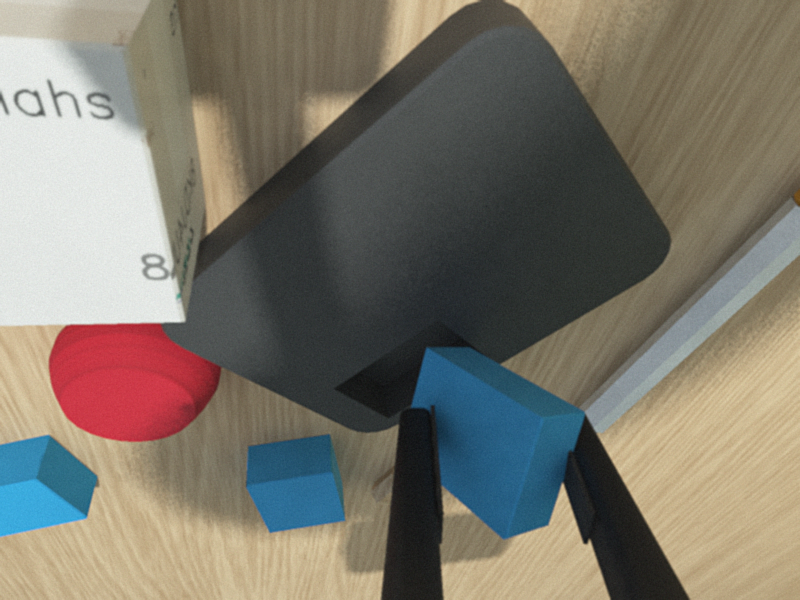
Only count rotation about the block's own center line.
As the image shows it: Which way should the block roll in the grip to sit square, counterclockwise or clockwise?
Counterclockwise
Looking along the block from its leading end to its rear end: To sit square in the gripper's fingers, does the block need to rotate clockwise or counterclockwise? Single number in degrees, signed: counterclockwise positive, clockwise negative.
-16
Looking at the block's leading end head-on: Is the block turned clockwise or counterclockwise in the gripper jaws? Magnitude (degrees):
Counterclockwise, 16°
